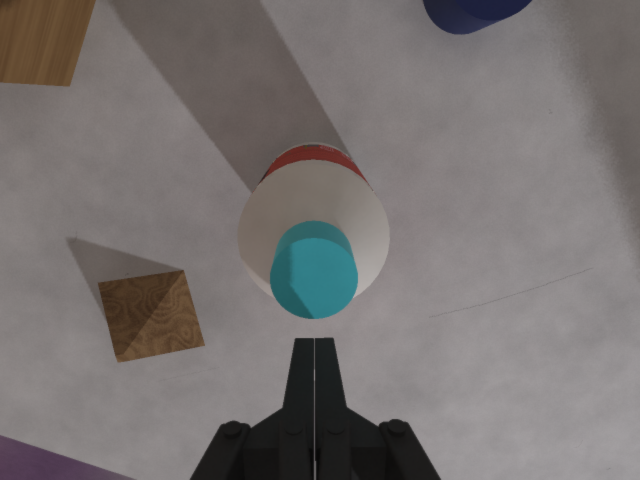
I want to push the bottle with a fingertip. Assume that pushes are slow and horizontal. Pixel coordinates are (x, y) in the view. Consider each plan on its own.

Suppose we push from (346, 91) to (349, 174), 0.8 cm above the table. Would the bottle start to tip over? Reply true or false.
false

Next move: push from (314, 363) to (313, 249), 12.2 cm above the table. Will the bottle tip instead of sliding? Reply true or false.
true

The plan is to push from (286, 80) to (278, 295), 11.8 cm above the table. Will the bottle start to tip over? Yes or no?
Yes

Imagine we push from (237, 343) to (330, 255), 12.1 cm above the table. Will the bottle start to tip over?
Yes.
